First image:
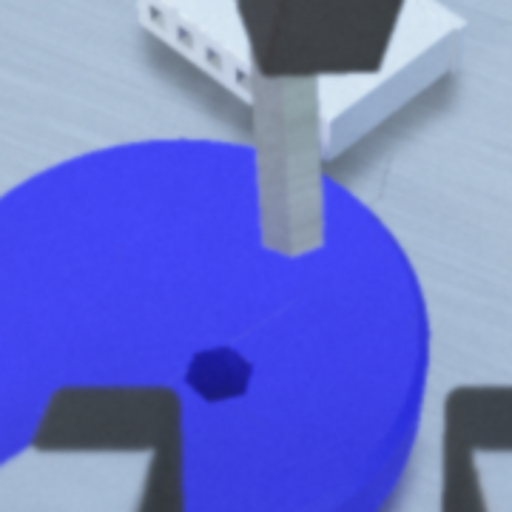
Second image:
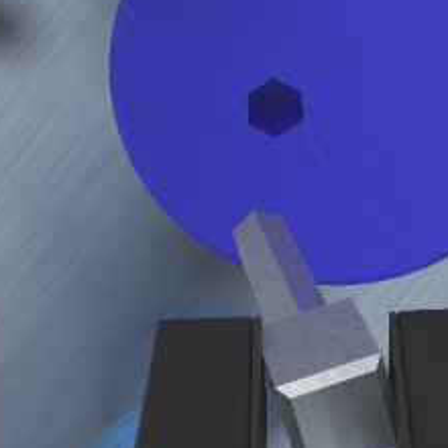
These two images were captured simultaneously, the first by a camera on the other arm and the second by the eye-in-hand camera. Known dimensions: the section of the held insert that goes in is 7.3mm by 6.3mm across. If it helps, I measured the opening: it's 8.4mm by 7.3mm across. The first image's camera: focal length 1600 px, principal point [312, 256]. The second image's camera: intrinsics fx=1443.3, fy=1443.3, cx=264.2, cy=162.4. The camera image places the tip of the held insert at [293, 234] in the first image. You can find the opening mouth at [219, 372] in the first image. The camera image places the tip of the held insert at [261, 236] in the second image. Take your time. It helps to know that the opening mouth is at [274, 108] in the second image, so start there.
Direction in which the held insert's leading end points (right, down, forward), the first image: [0.03, 0.75, 0.66]
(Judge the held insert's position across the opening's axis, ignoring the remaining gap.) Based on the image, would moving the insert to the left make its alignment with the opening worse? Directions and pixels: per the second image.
Yes
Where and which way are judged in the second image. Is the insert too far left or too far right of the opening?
left
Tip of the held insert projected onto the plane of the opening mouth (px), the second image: [265, 164]
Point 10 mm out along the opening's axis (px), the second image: [273, 132]
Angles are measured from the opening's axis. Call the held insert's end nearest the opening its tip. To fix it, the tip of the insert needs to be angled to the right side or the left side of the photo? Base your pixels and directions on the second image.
It needs to be angled to the right side.
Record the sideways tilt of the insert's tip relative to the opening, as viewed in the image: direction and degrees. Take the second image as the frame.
Left, 11°
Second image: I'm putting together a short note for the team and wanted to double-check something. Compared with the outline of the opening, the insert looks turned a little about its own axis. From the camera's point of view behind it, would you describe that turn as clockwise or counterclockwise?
Counterclockwise
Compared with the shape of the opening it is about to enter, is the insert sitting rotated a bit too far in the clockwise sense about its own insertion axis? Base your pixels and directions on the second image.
No
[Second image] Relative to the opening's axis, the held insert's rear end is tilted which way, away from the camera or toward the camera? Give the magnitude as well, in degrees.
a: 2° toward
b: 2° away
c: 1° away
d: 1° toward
a
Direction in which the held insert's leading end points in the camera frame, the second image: [-0.17, -0.32, 0.93]
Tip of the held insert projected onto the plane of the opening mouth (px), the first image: [289, 370]
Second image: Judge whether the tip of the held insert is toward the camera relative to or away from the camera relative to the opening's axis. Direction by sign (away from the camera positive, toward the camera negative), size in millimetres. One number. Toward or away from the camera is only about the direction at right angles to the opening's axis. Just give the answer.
8.2
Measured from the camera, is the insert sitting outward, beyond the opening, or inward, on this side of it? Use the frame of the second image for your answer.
Outward
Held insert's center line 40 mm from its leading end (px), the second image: [330, 391]
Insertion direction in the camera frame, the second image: [0.02, -0.34, 0.94]
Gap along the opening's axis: 25.4 mm
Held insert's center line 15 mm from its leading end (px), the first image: [287, 119]
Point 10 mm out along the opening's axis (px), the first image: [217, 323]
